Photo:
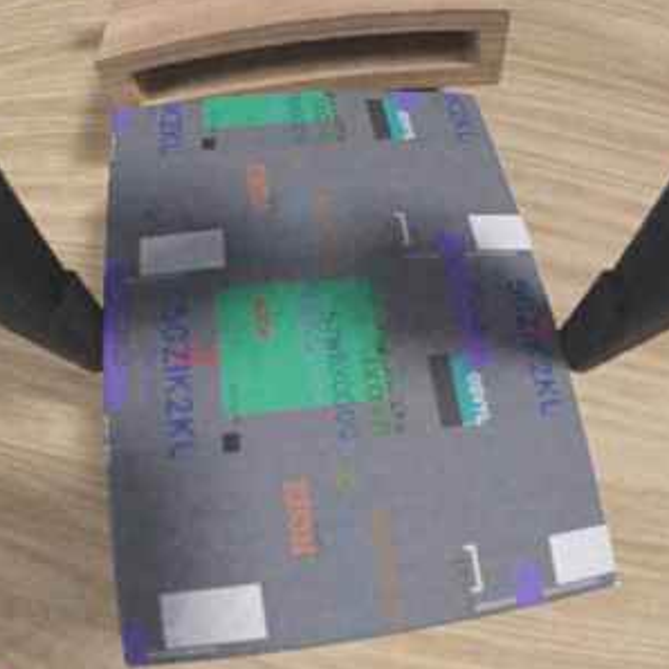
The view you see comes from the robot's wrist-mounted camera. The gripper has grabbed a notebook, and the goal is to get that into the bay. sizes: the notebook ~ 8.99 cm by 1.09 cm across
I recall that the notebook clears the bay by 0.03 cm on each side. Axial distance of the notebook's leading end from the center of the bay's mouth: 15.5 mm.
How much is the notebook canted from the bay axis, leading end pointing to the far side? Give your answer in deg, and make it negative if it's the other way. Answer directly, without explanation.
0
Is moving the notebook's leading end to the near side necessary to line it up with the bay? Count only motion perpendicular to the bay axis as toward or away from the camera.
yes
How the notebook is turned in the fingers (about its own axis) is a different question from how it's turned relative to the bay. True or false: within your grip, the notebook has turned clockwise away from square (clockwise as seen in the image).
True
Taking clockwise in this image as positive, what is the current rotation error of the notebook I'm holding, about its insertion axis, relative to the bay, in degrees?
+11°
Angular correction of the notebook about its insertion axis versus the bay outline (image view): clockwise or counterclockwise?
counterclockwise
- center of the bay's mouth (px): (302, 61)
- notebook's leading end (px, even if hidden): (298, 106)
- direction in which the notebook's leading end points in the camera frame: [-0.15, -0.95, 0.28]
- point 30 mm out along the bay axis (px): (306, 140)
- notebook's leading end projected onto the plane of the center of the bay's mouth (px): (297, 68)
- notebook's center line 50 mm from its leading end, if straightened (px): (305, 274)
